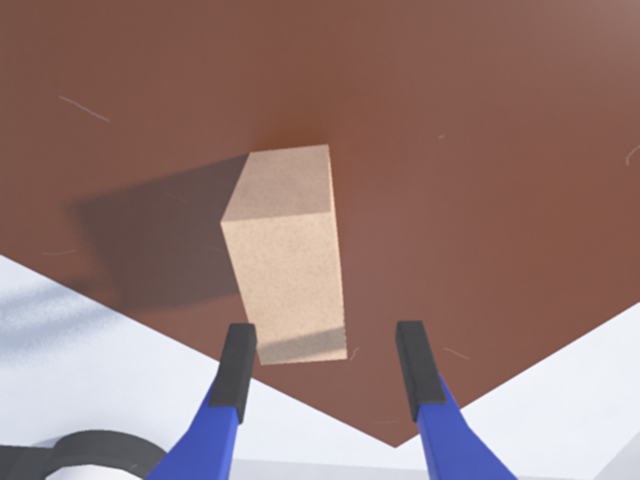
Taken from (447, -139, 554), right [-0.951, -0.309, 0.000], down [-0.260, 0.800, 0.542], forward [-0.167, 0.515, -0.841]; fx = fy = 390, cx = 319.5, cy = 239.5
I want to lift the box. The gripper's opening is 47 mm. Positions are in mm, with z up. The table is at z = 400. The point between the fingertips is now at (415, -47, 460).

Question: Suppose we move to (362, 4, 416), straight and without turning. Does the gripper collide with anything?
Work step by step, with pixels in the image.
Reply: Path of the gripper's tip: (326, 331) to (389, 357)
Height above the table: 60 mm to 16 mm
After 6 mm, a finger hits the box at (264, 343).
Answer: Yes
